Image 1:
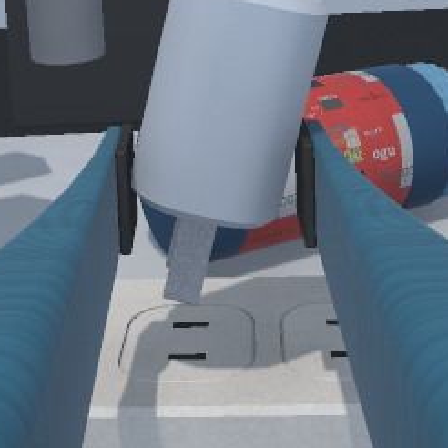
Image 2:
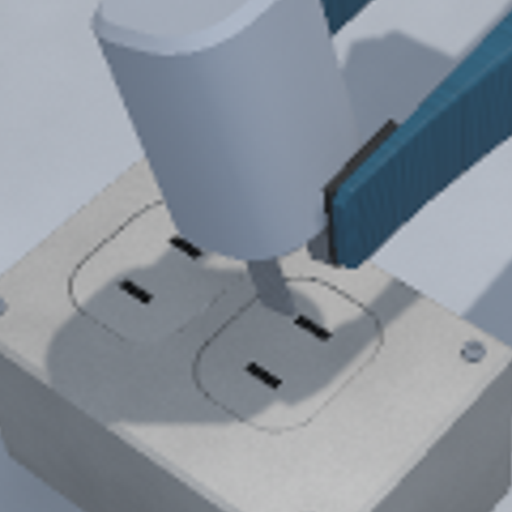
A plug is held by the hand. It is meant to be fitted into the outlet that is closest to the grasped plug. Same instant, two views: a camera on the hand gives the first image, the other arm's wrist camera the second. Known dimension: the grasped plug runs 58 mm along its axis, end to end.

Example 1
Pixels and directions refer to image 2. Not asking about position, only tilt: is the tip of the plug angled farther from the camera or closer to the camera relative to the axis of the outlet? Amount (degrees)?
12° closer
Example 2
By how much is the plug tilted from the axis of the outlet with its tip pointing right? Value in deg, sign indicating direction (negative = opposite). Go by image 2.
10
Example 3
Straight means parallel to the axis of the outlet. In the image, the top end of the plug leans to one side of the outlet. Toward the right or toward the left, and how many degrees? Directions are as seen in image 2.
Toward the left, 10°
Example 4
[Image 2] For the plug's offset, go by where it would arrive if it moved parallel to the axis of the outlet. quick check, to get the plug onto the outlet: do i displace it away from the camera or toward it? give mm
toward the camera, 3.0 mm
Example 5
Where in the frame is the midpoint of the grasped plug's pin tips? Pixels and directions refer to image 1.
[180, 285]
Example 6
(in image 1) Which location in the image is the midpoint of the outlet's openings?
[189, 340]
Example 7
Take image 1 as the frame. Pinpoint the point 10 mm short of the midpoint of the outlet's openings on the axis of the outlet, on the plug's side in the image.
[186, 289]
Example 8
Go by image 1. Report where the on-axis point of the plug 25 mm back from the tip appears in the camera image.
[211, 156]
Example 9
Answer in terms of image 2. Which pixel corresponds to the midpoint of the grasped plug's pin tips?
[304, 286]
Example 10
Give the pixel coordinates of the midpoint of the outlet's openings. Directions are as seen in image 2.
[288, 351]
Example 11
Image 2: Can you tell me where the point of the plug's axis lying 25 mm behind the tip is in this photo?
[261, 165]
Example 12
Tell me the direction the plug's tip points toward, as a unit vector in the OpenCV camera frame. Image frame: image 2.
[0.20, 0.69, 0.70]
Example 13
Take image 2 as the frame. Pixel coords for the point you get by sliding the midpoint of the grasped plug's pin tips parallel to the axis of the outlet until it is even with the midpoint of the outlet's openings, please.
[310, 334]
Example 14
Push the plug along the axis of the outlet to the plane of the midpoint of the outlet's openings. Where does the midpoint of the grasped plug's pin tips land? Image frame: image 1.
[184, 353]
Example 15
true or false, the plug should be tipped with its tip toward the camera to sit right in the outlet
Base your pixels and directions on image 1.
true
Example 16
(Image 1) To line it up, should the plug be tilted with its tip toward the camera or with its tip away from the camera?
Tilt it 2° with its tip toward the camera.
